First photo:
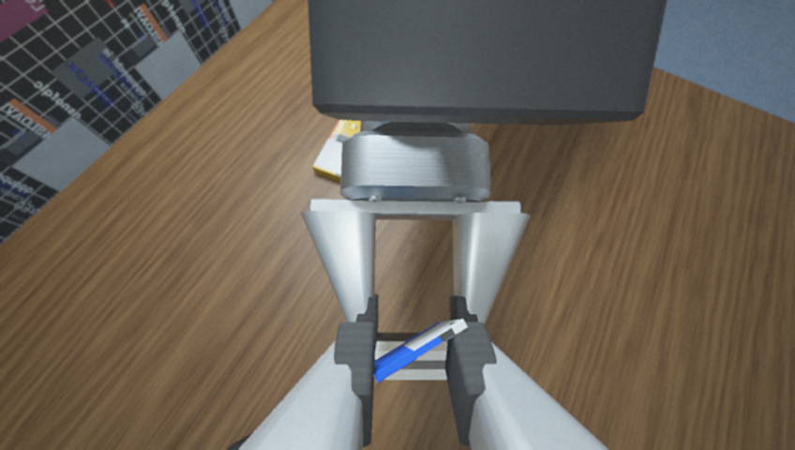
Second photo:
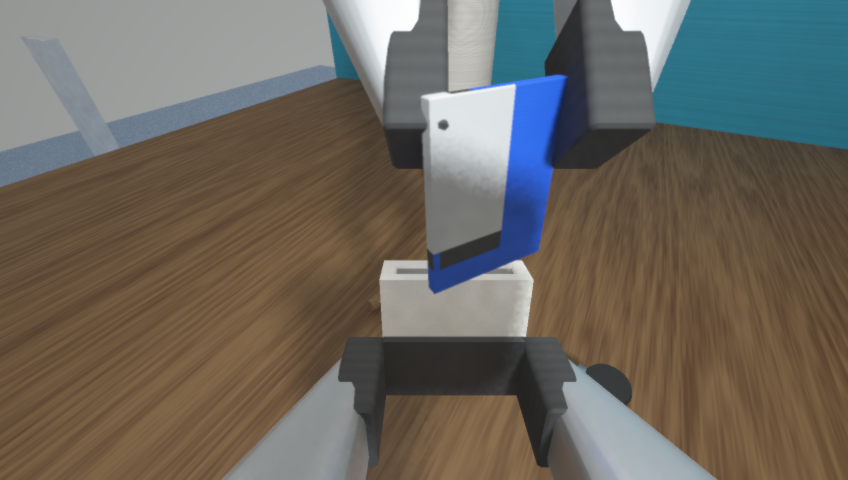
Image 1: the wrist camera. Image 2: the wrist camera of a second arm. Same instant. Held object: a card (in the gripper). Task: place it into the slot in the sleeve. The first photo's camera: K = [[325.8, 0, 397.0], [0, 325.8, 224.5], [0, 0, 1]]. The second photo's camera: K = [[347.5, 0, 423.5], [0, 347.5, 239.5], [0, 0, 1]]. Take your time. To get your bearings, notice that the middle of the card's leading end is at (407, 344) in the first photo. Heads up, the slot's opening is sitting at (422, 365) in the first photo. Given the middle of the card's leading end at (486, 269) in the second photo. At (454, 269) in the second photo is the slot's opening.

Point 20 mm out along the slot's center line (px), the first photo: (430, 387)
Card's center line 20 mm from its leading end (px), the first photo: (415, 347)
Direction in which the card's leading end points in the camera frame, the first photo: [-0.07, 0.31, 0.95]
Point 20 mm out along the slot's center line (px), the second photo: (458, 176)
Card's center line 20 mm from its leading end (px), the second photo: (494, 168)
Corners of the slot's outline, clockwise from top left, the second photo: (397, 266), (511, 266), (514, 272), (396, 272)
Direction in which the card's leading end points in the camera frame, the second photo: [0.04, 0.83, 0.55]
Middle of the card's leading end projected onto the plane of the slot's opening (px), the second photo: (485, 287)
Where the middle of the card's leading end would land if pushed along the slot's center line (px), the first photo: (406, 341)
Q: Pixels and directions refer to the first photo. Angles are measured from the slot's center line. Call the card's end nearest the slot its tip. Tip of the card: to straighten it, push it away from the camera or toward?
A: Toward
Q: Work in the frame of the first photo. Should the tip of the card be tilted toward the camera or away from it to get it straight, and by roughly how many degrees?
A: Toward the camera, 10°
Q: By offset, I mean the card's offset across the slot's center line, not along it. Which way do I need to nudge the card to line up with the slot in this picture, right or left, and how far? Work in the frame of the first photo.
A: Right, 2.5 mm
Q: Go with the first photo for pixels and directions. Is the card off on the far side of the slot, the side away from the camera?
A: No
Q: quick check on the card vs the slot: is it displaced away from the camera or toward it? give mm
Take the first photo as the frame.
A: toward the camera, 8.8 mm
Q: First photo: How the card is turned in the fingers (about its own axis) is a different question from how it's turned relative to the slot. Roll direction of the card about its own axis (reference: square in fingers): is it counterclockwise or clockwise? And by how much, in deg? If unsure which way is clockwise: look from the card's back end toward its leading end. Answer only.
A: Counterclockwise, 29°
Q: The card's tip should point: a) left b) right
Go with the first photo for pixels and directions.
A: b
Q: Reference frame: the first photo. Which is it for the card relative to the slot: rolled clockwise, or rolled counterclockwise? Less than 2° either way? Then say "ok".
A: Counterclockwise
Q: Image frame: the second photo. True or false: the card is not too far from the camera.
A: True
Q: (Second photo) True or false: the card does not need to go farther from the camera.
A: False
